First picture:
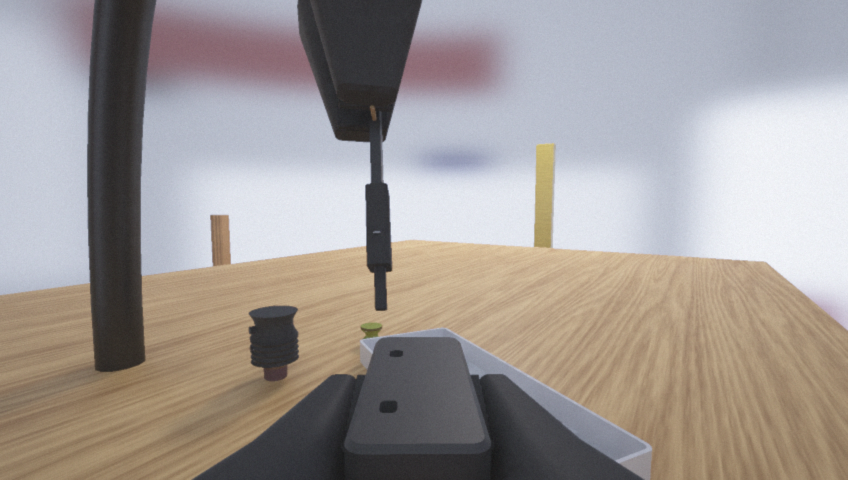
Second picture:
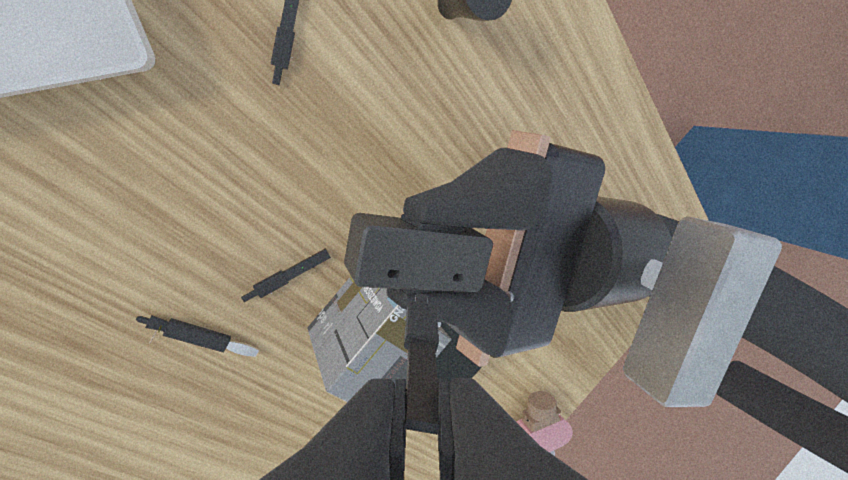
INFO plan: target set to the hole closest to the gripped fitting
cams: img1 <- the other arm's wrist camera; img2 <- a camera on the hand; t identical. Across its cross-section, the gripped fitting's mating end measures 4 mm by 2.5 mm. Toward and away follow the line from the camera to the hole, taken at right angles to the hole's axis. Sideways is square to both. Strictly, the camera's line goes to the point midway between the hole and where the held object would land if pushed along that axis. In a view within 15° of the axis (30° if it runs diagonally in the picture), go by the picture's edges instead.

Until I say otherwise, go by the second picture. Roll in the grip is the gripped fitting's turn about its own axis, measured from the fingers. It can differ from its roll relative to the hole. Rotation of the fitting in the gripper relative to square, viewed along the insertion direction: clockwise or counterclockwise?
Clockwise
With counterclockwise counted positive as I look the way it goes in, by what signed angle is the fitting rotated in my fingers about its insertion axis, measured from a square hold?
-12.5°
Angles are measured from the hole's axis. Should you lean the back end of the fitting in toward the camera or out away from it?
away
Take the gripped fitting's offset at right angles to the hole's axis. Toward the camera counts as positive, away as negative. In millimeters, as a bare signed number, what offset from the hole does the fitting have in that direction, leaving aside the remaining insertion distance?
-6.5
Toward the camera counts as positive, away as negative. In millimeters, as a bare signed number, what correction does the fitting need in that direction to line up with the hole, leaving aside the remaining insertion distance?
6.5
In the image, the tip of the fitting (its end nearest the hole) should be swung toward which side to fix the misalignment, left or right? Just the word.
left
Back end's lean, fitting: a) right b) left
b
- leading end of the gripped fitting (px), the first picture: x=381, y=309
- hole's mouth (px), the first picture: x=396, y=353
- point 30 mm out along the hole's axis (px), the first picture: x=396, y=223
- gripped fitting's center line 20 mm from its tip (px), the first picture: x=378, y=221
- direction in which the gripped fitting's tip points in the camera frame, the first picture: [0.06, 0.95, -0.29]
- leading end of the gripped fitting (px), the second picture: x=421, y=297
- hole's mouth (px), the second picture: x=393, y=273
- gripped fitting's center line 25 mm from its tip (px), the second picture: x=421, y=338
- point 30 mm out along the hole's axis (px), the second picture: x=428, y=315
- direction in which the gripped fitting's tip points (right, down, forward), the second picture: [-0.01, -0.31, 0.95]
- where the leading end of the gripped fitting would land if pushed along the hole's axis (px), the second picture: x=408, y=282
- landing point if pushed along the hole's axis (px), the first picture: x=381, y=363
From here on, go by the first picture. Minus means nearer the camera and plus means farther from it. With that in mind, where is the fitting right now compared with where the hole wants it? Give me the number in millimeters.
-5.9 mm
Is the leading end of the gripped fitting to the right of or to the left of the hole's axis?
left
